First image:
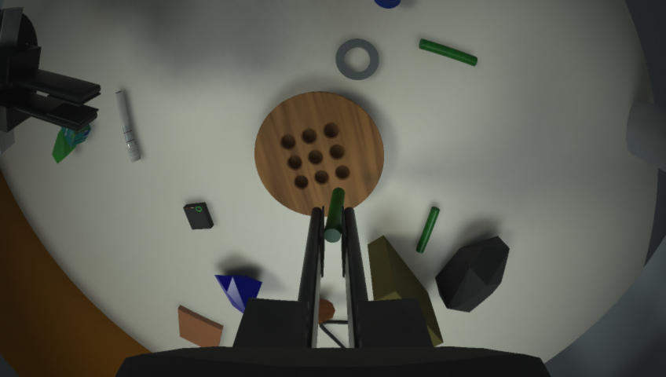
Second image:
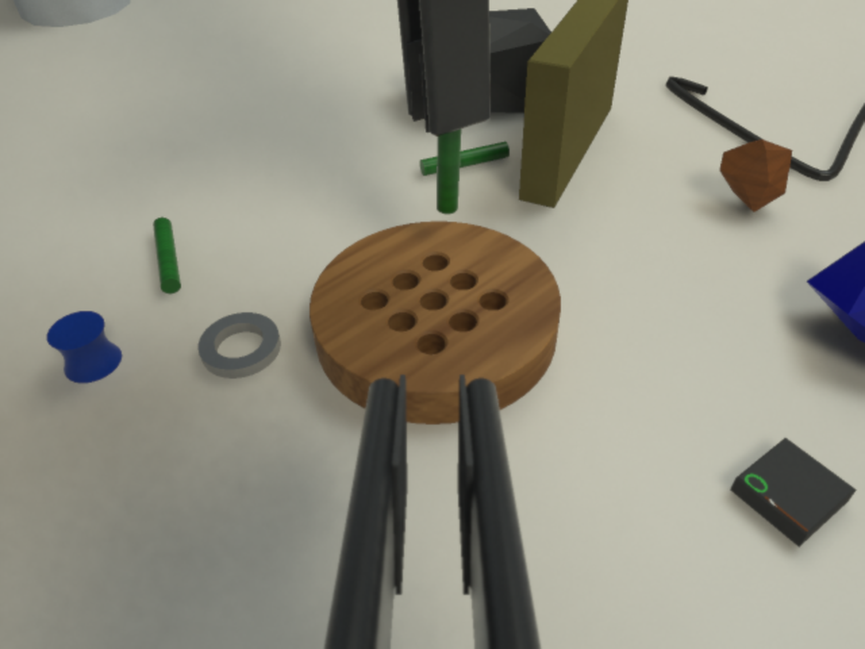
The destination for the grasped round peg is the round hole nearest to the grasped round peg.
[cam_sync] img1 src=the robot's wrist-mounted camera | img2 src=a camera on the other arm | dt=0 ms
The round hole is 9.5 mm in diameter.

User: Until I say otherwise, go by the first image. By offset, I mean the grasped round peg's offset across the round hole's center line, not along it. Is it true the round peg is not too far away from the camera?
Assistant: No
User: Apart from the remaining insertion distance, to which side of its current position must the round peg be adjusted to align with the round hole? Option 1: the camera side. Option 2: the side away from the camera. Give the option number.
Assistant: 1
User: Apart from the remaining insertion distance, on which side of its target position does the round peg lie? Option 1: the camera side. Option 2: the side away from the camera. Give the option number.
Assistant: 2
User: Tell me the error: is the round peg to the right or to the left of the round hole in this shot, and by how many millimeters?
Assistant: To the left, 2.1 millimeters
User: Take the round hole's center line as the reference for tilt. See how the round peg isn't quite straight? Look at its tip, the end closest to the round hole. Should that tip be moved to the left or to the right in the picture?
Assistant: Left
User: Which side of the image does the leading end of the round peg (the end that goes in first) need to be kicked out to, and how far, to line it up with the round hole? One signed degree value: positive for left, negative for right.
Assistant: 2.5°
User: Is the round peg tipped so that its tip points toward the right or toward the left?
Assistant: Its tip points toward the right.
